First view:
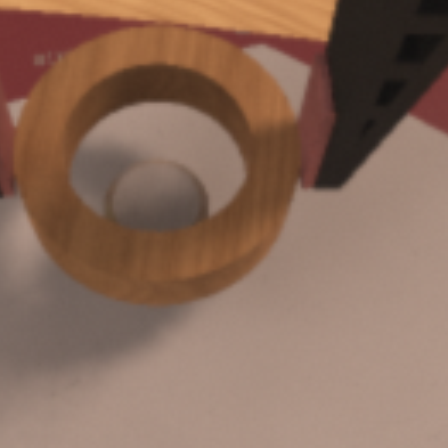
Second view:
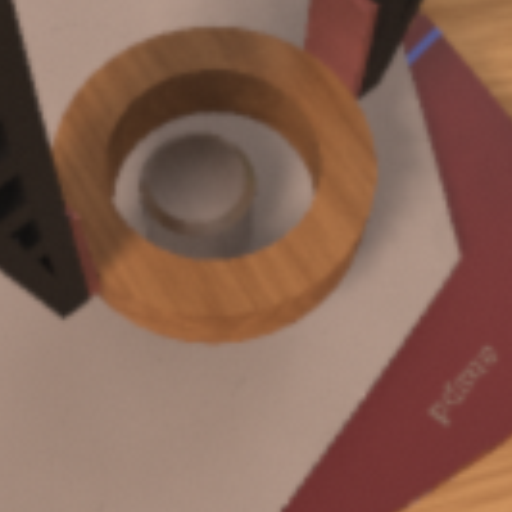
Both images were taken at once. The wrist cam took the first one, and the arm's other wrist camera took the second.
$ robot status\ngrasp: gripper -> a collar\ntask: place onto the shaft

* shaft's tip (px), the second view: [197, 178]
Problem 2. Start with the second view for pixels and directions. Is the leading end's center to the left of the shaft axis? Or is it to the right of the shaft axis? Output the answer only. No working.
right
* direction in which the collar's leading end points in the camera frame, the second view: [0.03, 0.42, 0.91]
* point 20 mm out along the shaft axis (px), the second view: [192, 105]
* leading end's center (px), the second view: [214, 198]
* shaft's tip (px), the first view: [156, 202]
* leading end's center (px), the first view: [157, 178]
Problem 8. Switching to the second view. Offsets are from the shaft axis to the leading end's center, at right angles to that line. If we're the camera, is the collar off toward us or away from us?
toward us
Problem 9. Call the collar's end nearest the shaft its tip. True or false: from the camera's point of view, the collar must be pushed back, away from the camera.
True
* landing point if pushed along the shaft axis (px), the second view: [214, 199]
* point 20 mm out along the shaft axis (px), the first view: [154, 142]
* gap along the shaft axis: 0.2 mm
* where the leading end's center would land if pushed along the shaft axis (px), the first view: [157, 178]
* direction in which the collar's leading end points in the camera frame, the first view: [0.02, 0.41, 0.91]
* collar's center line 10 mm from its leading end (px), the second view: [213, 165]
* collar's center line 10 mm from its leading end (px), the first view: [156, 148]
